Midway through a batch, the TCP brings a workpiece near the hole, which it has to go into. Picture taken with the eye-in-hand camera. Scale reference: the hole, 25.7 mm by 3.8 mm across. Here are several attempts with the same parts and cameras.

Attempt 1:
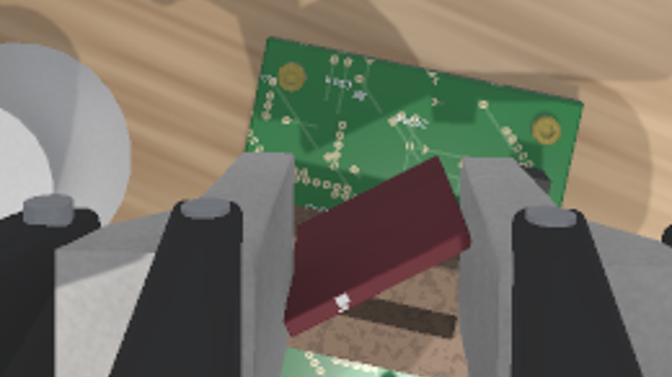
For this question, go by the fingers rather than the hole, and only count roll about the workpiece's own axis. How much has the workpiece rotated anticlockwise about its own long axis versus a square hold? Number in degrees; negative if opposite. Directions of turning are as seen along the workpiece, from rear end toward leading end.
+28

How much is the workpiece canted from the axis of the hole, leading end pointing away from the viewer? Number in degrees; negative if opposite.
-1

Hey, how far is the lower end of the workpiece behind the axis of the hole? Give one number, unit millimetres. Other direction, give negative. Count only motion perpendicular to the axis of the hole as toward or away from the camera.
-18.1

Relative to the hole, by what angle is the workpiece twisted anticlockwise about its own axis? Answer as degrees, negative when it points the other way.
+39

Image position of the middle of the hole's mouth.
[373, 309]

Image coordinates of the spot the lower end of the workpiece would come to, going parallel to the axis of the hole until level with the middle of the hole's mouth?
[370, 194]

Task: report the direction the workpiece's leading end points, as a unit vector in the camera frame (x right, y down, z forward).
[0.01, -0.06, 1.00]

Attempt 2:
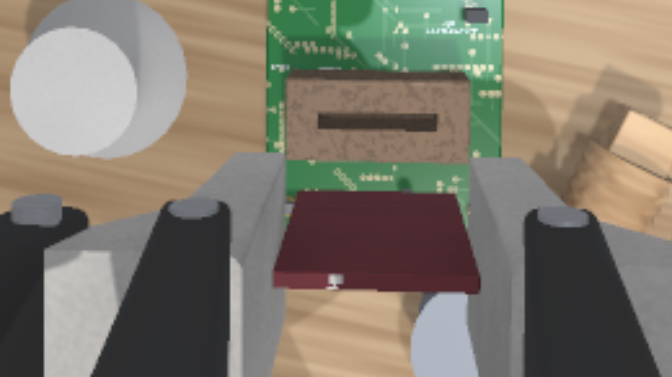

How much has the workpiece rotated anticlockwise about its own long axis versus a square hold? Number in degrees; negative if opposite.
0

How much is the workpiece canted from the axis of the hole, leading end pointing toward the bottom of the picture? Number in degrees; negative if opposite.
0

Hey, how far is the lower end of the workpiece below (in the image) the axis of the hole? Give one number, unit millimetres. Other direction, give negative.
0.0

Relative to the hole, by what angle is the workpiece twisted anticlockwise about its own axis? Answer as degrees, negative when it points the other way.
0

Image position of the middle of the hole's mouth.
[377, 121]

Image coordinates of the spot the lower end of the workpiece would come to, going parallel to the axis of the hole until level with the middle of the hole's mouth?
[377, 121]

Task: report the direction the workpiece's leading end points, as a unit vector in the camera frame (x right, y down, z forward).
[0.05, -0.04, 1.00]

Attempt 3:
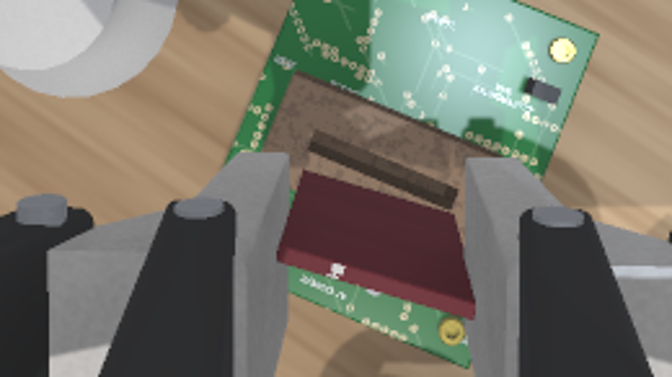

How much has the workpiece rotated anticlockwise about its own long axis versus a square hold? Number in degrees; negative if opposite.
-15

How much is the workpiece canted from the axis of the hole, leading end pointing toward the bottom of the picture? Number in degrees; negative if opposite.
-6

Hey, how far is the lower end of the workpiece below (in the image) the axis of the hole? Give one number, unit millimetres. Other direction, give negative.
+2.5

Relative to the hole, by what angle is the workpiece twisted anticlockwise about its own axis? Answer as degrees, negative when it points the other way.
+6

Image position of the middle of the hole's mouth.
[382, 169]

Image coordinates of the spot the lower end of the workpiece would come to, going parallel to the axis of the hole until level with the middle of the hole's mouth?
[375, 185]

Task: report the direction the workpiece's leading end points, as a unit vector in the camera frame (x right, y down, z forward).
[0.05, -0.04, 1.00]

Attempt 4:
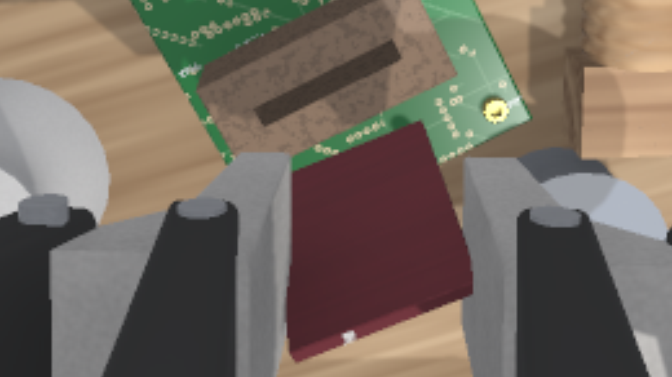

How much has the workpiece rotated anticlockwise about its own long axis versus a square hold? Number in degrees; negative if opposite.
+21

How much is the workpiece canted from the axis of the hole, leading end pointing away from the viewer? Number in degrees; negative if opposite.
-14

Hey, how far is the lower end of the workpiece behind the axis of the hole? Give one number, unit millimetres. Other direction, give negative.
+6.5

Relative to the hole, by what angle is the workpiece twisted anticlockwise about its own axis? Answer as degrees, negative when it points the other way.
-4

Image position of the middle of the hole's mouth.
[327, 83]

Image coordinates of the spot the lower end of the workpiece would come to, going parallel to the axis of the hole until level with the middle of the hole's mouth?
[345, 119]

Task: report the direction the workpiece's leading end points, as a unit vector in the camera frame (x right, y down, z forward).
[-0.12, -0.43, 0.90]

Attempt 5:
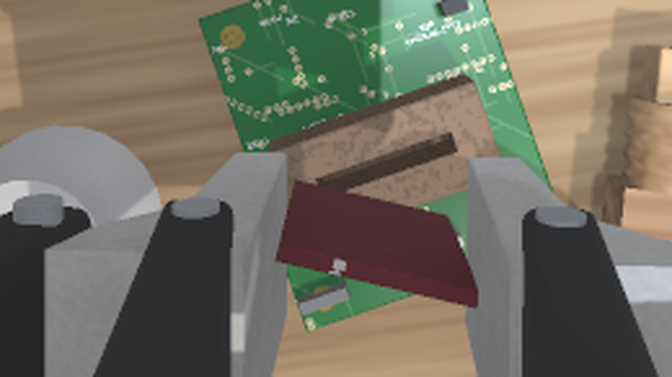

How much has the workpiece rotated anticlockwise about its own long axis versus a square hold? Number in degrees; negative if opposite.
-12

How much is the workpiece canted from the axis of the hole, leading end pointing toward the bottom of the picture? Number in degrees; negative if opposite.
0

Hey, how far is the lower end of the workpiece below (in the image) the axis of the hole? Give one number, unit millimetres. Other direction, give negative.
+1.1

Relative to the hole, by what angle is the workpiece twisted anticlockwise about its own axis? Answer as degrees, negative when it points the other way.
-32

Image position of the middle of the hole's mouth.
[386, 165]

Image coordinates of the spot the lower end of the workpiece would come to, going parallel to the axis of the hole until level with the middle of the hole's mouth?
[365, 171]

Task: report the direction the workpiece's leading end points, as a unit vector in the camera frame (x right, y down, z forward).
[0.01, 0.01, 1.00]

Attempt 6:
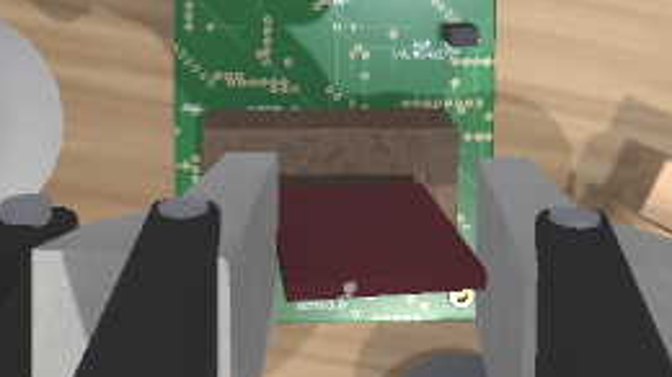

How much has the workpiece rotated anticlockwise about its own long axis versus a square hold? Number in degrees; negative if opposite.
0

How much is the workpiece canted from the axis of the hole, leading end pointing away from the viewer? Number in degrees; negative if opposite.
-2

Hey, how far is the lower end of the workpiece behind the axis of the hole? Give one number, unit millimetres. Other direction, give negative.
+0.7

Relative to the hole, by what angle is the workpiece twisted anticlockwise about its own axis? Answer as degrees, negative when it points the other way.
0

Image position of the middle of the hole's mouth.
[330, 186]

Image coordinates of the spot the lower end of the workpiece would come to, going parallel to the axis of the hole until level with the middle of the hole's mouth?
[344, 188]

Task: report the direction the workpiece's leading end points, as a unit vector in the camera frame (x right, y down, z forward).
[-0.15, -0.09, 0.98]

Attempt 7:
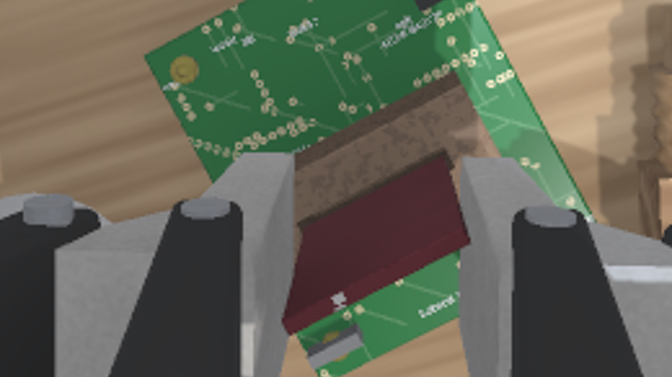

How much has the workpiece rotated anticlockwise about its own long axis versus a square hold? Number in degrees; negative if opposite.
+29

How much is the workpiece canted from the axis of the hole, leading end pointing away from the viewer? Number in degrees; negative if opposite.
0

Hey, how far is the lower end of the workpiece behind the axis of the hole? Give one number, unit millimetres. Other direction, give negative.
+0.2

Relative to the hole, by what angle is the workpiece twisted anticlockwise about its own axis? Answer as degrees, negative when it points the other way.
0

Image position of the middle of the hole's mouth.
[375, 195]

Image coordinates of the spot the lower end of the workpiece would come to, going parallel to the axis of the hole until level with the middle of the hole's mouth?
[376, 197]

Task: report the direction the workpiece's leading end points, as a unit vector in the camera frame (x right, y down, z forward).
[0.05, -0.04, 1.00]
